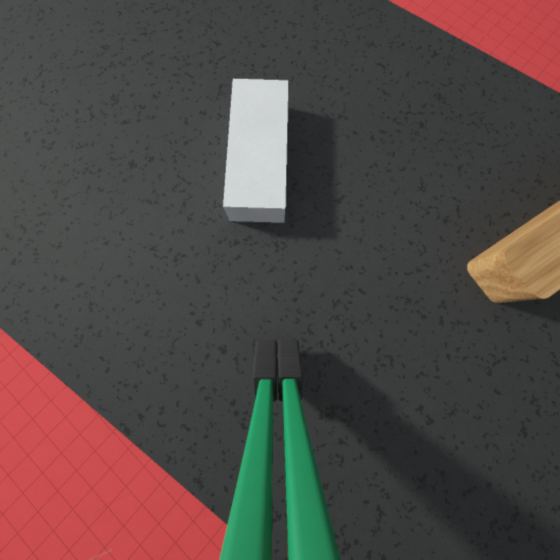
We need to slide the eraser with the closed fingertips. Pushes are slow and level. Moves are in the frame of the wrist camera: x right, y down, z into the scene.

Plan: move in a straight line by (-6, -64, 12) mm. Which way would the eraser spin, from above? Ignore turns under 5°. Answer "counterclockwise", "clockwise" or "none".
none
